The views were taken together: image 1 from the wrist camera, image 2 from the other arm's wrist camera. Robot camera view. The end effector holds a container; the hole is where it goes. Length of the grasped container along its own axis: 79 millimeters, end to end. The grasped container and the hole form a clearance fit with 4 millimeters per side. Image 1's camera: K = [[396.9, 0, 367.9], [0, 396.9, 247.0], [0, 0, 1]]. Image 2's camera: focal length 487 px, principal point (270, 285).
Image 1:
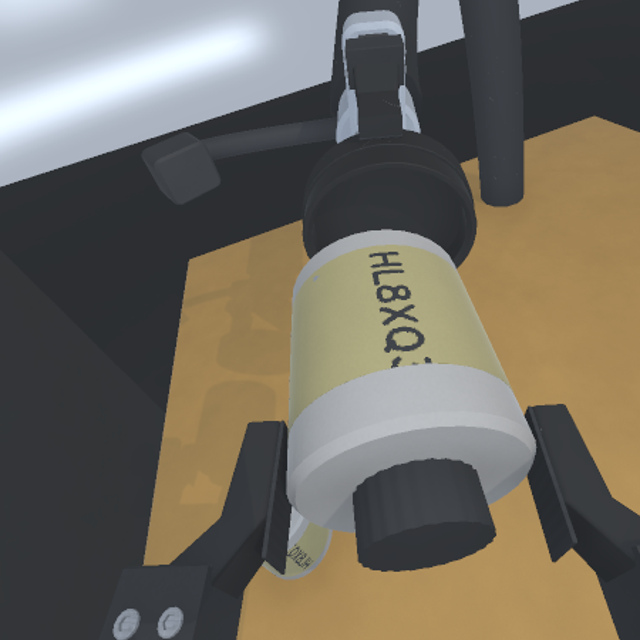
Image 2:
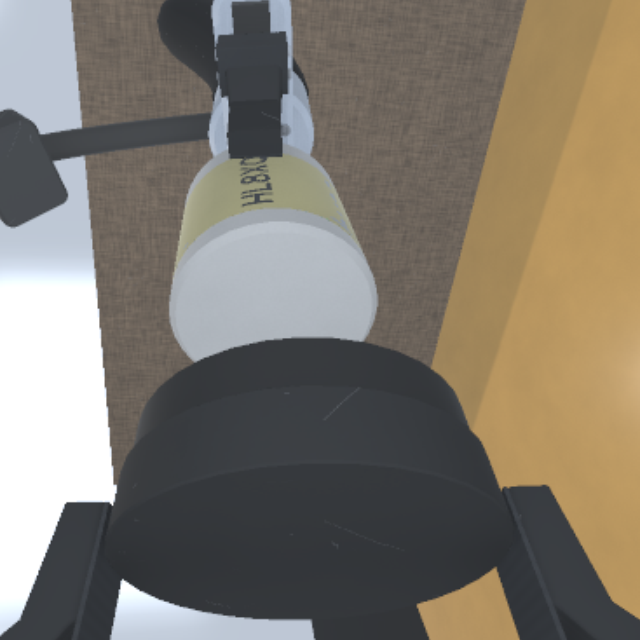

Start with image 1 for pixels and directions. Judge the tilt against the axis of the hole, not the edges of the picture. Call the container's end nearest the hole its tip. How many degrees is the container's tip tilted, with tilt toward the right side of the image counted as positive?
-6°
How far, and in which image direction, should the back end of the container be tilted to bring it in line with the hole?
6° to the left
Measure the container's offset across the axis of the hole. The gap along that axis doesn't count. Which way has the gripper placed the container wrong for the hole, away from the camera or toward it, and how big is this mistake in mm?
Toward the camera, 5.1 mm.
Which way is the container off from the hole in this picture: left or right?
left
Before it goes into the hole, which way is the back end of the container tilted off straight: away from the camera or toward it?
The back end is tilted 3° toward the camera.
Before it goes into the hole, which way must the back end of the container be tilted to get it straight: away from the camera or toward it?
The back end must be tilted 3° away from the camera.
